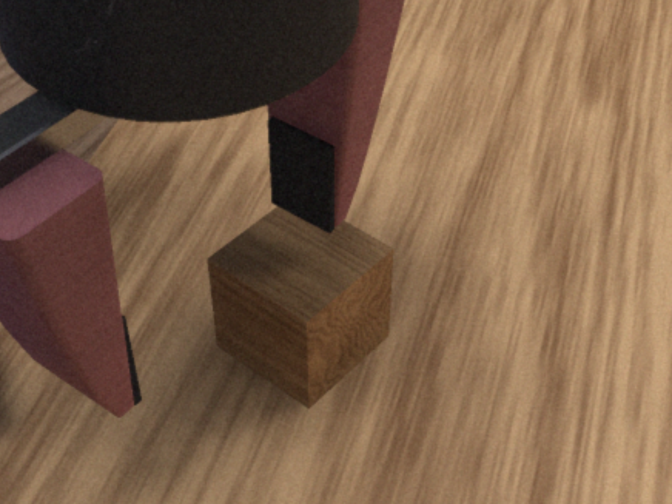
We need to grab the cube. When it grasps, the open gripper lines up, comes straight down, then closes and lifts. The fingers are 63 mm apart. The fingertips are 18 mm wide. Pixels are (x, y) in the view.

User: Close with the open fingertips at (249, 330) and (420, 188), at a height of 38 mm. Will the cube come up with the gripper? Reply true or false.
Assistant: false
